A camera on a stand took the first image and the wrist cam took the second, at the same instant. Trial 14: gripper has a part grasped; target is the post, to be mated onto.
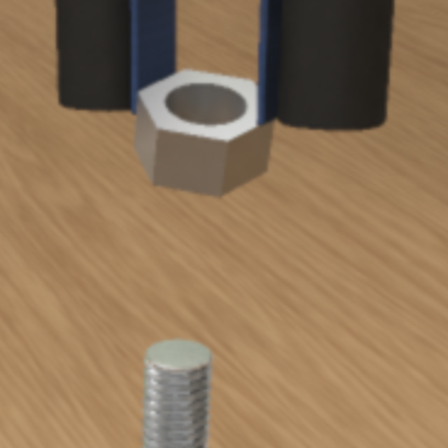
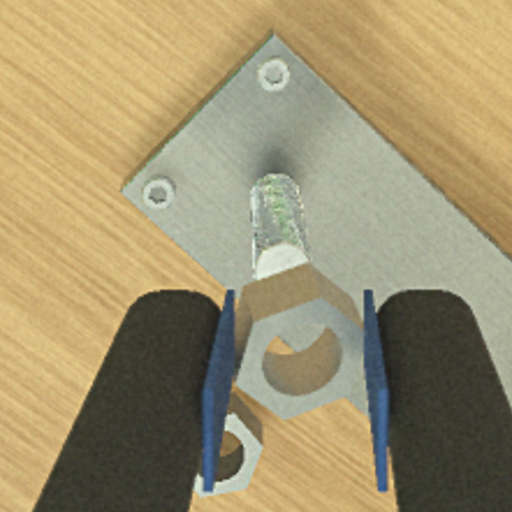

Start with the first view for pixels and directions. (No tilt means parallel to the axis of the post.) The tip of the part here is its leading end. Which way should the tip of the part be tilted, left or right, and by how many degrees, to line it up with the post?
Right, 4 degrees

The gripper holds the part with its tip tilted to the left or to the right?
The tip is tilted to the left.

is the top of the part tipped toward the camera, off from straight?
yes

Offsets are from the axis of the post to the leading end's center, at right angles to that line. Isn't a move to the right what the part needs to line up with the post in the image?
No

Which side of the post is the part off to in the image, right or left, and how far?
Right, 1.8 mm

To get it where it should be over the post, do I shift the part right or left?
left

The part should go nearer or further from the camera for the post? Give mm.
Nearer, 4.1 mm.

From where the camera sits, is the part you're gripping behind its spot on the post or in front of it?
Behind

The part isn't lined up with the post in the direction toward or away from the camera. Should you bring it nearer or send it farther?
Nearer
